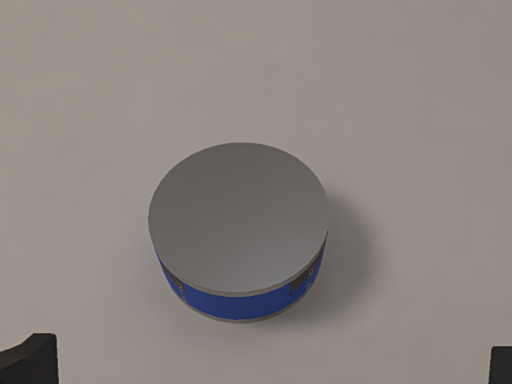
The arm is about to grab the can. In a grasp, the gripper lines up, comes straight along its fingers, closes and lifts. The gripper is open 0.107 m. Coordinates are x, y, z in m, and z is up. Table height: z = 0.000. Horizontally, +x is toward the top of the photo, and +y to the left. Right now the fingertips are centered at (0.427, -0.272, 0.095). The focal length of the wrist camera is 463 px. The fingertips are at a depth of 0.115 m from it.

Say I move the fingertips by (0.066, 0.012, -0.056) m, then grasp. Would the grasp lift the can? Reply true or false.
false

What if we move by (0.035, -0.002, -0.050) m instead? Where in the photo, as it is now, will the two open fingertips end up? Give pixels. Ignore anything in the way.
(132, 309) and (414, 317)

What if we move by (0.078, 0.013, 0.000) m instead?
(77, 138) and (381, 142)
